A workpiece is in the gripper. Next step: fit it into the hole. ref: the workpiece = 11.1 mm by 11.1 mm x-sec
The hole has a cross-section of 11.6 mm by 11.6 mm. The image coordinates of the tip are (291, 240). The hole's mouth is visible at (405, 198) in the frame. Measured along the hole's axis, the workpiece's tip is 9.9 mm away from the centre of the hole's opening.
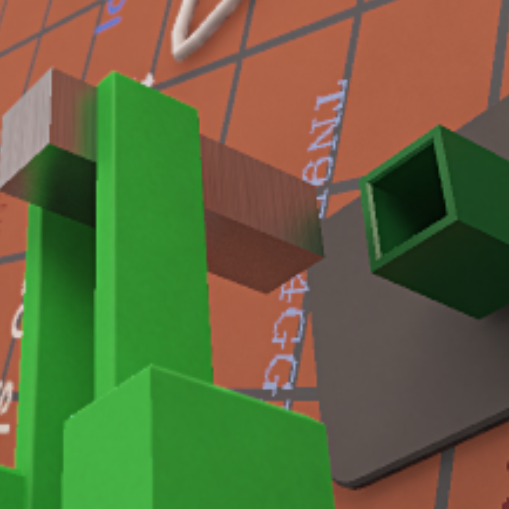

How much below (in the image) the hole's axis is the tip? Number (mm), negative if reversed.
11.2

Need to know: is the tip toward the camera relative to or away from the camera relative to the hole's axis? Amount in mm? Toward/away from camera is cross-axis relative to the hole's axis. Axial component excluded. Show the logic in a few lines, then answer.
Tip at (291, 240), hole at (405, 198)
Gap along the axis ≈ 9.9 mm
Pushed straight in, it lands at (347, 264)
Its miss has a component of 25.1 px away from the camera
Scale that way ≈ 4.83 px/mm
Offset = 25.1 / 4.83 = 5.2 mm
Answer: away, 5.2 mm

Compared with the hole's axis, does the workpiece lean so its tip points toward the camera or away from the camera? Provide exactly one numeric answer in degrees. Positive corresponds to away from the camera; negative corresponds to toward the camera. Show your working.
If it were straight, the workpiece would be seen about 55° from end-on
It's seen about 54° from end-on
Its back end leans 55 - 54 = 1° toward the camera, so its tip points away from the camera
Answer: 1

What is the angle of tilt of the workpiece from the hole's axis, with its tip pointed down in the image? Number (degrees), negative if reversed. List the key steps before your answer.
Tip at (291, 240)
30 mm back along its center line: (102, 161)
If it were straight, that would be at (101, 157)
The difference has a component of 3.0 px down in the image
At about 8.32 px/mm, that's 3.0 / 8.32 = 0.4 mm
Its back end leans asin(0.4 / 30) = 1° that way, so its tip points up in the image
Answer: -1
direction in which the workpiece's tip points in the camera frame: [0.82, 0.36, 0.45]
